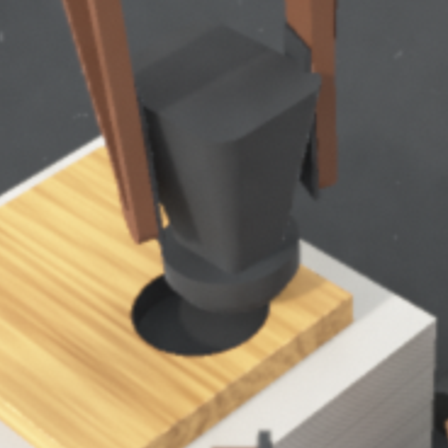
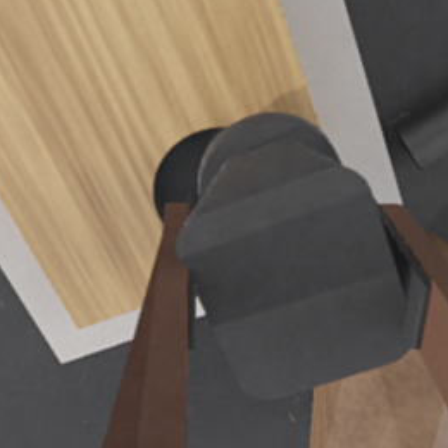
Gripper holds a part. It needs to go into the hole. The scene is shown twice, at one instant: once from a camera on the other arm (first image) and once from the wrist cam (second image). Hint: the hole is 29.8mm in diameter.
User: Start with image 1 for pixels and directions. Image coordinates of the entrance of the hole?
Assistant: (200, 308)
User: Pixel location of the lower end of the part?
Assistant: (233, 276)
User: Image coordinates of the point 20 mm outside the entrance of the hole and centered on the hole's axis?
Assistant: (190, 233)
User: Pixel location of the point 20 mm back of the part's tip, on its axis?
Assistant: (225, 199)
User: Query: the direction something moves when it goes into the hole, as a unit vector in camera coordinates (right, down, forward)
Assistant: [0.06, 0.63, 0.77]
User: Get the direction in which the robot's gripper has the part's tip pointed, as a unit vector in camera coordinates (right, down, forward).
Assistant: [0.06, 0.63, 0.77]
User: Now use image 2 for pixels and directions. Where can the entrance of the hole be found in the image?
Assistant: (220, 192)
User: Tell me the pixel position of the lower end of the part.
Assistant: (266, 172)
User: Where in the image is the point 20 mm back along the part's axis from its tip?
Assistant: (277, 213)
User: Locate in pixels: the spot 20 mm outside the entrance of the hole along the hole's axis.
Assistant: (225, 234)
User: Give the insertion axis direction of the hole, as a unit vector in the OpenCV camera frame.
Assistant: [0.00, -0.47, 0.88]
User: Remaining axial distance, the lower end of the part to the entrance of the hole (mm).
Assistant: 1.3 mm
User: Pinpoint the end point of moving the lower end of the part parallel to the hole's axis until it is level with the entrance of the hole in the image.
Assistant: (266, 170)
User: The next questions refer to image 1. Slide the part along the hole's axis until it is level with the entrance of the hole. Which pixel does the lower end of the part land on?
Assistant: (234, 280)
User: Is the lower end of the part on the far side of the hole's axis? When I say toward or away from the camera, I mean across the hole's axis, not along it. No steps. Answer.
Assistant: Yes
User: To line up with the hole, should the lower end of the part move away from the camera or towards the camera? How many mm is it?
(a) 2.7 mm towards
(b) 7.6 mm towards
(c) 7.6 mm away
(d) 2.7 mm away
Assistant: b
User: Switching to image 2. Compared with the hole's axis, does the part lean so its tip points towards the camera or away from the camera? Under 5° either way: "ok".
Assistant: ok
